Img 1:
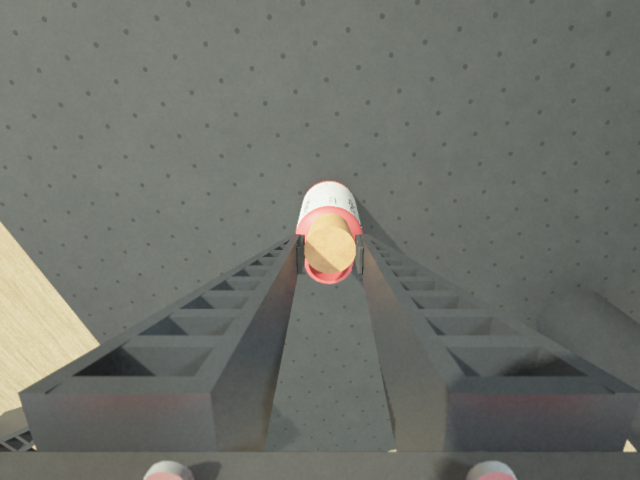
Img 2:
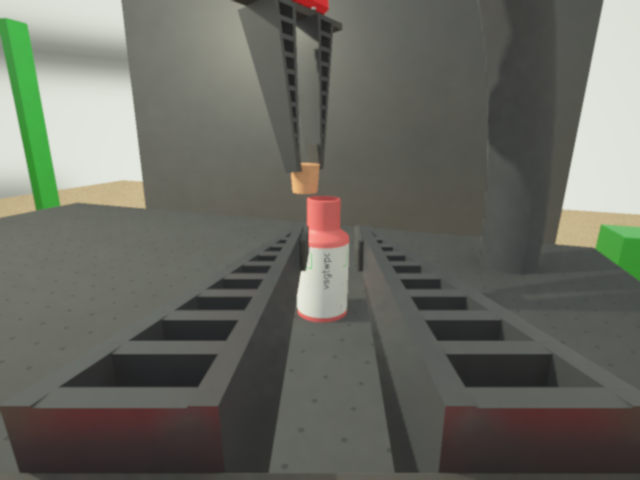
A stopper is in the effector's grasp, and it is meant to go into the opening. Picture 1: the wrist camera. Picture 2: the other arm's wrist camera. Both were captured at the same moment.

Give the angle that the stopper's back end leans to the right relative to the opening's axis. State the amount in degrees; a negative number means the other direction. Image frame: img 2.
0
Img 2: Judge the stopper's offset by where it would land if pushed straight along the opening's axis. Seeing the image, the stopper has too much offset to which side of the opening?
The left
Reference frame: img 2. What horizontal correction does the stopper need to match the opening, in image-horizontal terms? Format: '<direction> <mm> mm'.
right 16 mm
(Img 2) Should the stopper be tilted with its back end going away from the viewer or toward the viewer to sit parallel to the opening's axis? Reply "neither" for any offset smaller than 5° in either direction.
neither
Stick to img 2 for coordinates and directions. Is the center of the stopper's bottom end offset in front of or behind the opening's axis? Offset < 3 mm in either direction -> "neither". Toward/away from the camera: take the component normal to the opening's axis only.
behind
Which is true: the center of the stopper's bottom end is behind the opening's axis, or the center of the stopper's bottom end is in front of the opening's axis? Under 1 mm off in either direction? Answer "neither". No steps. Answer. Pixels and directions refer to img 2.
behind
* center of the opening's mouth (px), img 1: (329, 263)
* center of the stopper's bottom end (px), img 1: (330, 231)
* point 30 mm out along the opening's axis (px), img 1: (328, 292)
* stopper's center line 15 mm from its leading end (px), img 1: (330, 243)
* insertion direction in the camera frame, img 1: [0.00, -0.42, 0.91]
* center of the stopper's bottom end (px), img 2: (305, 191)
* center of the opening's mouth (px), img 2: (324, 198)
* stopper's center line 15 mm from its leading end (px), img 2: (305, 174)
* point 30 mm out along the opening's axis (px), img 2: (324, 161)
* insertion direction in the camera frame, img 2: [-0.02, 0.96, 0.28]
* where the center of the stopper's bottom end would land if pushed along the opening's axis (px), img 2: (304, 195)
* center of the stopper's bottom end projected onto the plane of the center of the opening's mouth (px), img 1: (330, 229)
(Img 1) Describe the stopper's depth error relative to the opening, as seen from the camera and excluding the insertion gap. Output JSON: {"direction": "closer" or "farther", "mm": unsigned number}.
{"direction": "closer", "mm": 20}
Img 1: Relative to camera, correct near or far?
Far
